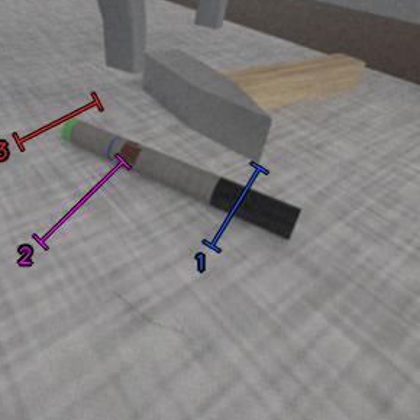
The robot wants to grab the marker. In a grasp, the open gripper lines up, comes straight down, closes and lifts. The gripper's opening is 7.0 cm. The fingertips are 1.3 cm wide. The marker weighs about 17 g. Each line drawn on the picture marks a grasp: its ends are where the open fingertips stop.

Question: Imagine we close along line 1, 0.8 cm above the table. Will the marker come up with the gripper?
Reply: Yes
